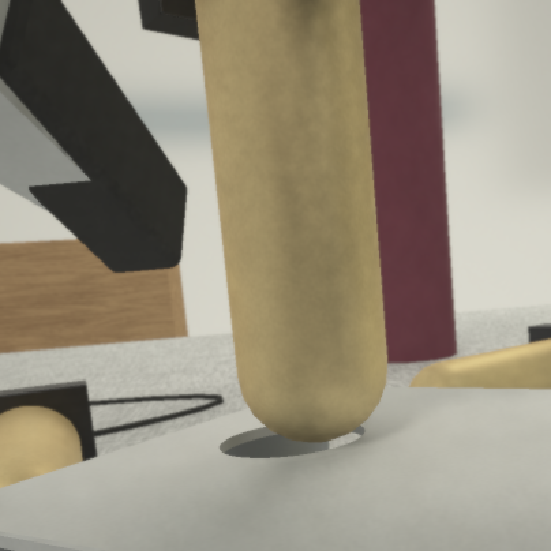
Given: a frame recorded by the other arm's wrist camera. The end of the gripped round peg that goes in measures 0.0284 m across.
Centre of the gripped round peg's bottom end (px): (320, 438)
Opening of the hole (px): (293, 437)
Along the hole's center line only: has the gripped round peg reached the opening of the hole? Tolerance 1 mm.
Yes
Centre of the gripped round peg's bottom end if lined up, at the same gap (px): (293, 436)
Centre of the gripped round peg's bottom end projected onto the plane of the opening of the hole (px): (320, 439)
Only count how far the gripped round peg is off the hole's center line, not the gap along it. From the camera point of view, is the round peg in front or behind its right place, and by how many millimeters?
In front, 5 mm
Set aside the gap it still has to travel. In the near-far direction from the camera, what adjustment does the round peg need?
Move it farther from the camera.
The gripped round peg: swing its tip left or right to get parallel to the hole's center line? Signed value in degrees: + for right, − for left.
0
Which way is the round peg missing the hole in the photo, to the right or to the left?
It's missing it to the right.
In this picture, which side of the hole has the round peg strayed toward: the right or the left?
It has strayed toward the right.
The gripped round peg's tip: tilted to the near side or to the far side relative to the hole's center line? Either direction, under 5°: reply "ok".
ok
